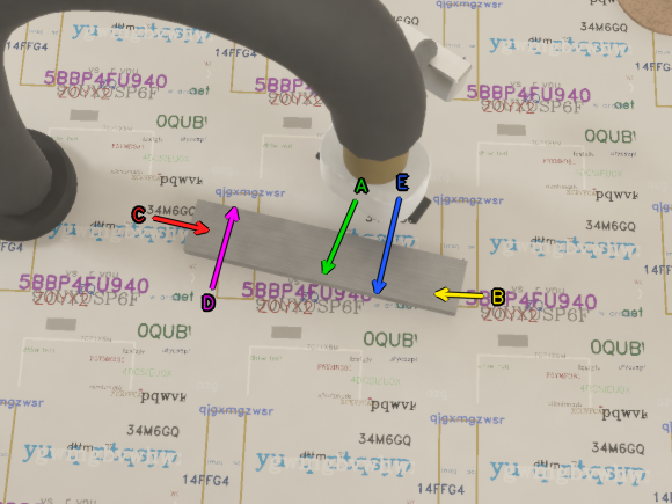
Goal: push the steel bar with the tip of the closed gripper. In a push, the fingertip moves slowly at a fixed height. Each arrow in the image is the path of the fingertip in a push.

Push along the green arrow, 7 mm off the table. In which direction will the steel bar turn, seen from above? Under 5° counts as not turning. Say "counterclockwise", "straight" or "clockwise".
clockwise
